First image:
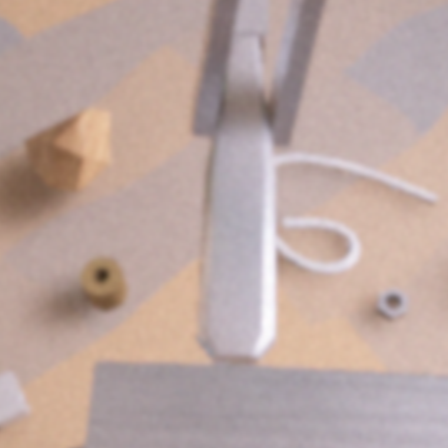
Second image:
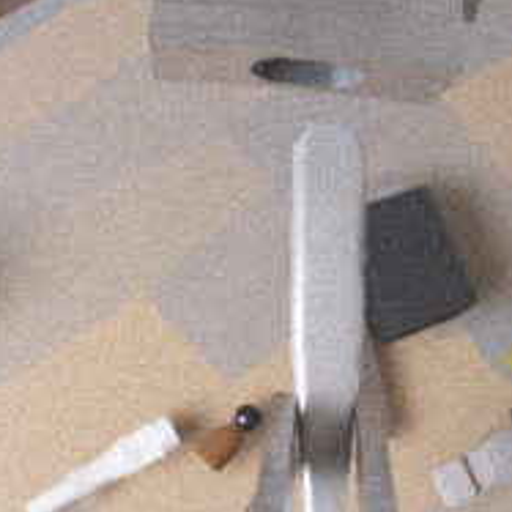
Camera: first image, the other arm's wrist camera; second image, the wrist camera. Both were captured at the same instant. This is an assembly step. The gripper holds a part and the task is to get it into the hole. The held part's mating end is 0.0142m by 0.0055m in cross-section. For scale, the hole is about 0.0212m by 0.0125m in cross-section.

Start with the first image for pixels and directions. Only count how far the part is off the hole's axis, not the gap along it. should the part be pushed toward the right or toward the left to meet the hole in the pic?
toward the right
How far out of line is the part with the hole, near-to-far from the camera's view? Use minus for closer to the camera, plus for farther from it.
+5 mm
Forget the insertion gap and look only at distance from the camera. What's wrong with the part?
Too far from the camera.
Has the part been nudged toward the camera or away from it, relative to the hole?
Away from it
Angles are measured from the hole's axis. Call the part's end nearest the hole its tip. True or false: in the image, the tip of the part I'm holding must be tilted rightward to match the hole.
False
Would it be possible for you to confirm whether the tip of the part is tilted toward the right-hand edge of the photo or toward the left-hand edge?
It is tilted toward the right-hand edge.
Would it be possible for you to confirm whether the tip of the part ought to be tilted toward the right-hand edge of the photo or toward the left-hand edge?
It ought to be tilted toward the left-hand edge.
